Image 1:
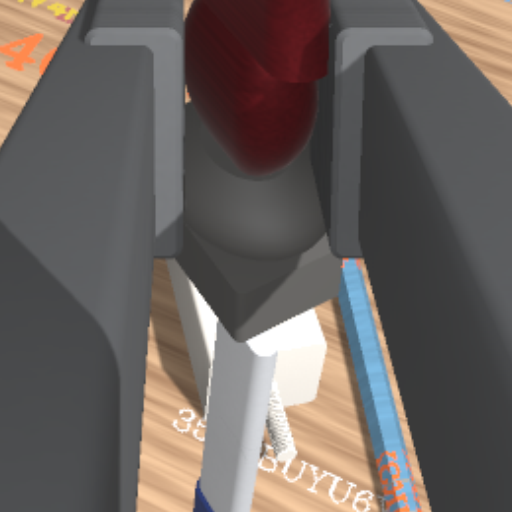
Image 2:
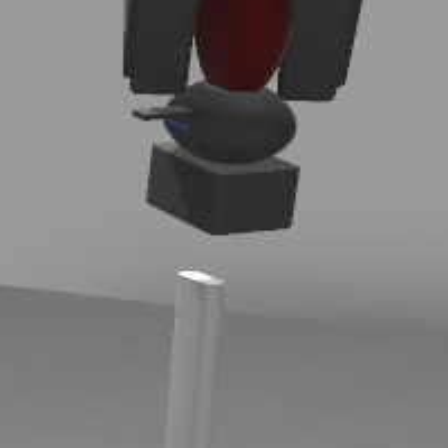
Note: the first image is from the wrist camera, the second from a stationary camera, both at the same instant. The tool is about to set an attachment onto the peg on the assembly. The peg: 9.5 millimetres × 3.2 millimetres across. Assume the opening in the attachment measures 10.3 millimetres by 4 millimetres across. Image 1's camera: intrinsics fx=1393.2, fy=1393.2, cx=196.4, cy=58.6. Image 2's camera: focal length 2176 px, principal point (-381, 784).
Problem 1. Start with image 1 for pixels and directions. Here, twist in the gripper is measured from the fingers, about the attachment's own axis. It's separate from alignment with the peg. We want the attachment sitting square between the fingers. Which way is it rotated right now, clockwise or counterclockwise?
Right now it's rotated counterclockwise, by 30.3°.
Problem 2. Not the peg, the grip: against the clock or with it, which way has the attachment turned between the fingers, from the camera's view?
against
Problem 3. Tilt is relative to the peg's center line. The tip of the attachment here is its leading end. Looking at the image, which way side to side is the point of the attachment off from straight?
Right
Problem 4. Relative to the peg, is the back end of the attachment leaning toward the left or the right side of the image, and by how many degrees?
Toward the left side, 3.2 degrees
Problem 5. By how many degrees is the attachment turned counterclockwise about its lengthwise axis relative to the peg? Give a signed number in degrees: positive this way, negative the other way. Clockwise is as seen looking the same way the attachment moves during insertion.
0.0
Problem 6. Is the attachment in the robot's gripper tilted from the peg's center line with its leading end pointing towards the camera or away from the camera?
towards
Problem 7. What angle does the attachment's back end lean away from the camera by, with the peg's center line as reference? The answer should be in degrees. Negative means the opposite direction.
3.9
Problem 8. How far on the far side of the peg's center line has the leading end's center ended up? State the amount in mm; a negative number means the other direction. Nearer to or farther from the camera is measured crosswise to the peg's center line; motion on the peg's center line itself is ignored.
2
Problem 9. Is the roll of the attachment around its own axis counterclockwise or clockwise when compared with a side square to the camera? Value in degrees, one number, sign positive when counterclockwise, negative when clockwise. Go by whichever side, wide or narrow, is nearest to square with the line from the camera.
33.3
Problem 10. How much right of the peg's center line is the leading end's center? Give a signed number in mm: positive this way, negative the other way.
-2
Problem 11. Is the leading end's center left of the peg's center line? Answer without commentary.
yes
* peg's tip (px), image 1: (249, 321)
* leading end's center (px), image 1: (241, 256)
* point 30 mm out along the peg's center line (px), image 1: (272, 151)
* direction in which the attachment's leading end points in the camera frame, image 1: [0.00, 0.72, 0.69]
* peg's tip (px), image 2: (201, 277)
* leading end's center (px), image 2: (217, 215)
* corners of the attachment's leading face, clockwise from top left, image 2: (143, 202), (221, 195), (293, 229), (212, 236)
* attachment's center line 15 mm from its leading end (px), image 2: (231, 106)
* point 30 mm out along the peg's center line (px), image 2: (218, 59)
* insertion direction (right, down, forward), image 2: [0.03, 0.91, 0.42]
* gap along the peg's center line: 9 mm
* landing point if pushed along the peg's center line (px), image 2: (211, 281)
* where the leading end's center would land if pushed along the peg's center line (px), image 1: (235, 303)
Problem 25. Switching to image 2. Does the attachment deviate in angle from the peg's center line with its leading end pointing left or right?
left
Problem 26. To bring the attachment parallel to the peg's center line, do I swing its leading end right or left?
right
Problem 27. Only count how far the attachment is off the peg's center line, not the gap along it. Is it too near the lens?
Yes
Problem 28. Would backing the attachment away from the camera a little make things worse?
No
